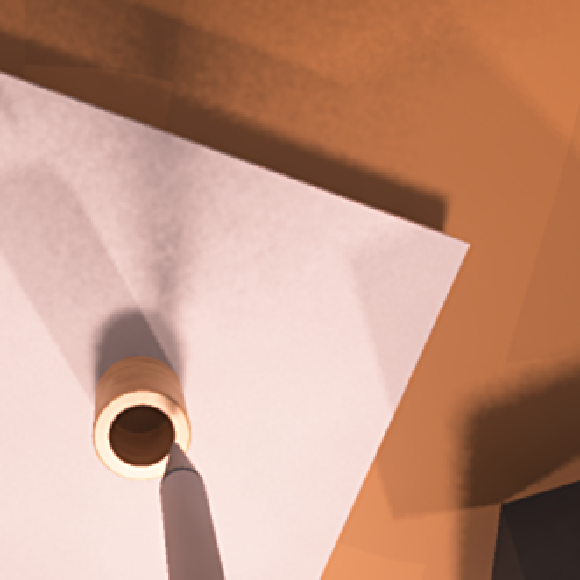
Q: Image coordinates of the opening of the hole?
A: (142, 436)
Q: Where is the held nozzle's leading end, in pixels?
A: (175, 446)
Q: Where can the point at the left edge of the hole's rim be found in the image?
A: (108, 439)
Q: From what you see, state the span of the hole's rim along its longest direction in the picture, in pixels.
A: 68 px
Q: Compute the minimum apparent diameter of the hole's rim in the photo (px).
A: 63 px
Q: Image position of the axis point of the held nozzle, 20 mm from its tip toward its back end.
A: (184, 503)
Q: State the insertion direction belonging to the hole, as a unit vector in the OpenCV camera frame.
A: [-0.06, -0.27, 0.96]
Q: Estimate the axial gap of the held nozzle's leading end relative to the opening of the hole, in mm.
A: 6.7 mm
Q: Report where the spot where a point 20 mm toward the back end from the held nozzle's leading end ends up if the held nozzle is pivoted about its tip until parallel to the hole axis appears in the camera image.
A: (184, 503)
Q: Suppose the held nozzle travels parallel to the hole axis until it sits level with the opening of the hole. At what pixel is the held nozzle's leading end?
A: (173, 430)
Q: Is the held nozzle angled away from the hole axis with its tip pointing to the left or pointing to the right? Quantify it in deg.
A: 0.0 degrees
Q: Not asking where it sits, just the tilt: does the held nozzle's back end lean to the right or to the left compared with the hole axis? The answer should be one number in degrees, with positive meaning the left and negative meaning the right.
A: 0.0
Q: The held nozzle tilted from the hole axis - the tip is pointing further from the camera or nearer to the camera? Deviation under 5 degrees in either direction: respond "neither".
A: neither
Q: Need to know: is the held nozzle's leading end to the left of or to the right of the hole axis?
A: Right
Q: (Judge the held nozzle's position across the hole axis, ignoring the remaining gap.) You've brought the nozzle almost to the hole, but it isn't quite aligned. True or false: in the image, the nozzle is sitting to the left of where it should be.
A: False
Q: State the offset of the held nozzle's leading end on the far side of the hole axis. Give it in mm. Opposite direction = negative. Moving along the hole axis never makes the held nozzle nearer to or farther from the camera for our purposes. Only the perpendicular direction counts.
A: -0.4
